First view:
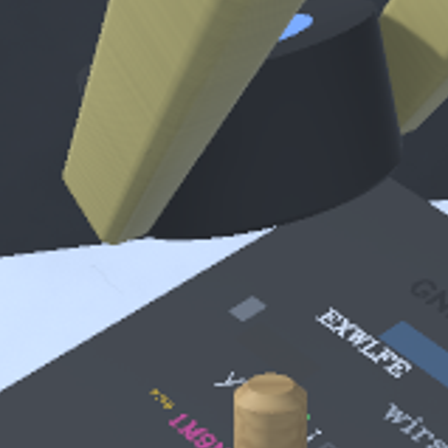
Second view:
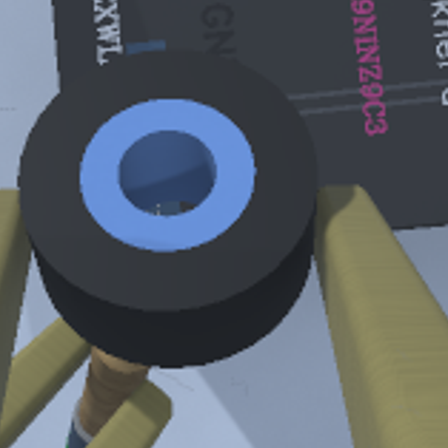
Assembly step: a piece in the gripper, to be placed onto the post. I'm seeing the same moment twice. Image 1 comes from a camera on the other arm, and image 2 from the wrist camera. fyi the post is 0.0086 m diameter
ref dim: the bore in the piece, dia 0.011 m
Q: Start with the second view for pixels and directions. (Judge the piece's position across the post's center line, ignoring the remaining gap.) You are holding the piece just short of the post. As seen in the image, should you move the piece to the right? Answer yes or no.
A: No
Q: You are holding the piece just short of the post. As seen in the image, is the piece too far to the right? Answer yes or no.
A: Yes
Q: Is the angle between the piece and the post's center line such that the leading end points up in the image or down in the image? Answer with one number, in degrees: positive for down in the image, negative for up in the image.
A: 10
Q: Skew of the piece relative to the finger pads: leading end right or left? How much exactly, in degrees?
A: 3° right
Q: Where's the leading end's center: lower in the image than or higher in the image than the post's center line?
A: Higher
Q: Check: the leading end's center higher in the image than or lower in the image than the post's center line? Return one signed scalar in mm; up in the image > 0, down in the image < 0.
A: 7
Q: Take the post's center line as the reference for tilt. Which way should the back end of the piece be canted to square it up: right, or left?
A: It should be canted right.
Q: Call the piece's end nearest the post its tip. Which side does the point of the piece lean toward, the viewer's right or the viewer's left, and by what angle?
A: The viewer's right, 9°
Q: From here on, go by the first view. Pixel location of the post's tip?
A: (270, 384)
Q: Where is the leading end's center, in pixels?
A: (260, 187)
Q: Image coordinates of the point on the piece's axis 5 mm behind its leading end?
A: (250, 145)
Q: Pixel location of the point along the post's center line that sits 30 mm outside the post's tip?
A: (271, 129)
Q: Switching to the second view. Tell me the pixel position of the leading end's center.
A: (175, 241)
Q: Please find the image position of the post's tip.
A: (127, 337)
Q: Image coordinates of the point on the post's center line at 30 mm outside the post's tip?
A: (146, 277)
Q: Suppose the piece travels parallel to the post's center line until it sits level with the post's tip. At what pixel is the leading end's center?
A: (159, 285)
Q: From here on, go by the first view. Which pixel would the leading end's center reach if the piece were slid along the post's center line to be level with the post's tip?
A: (260, 353)
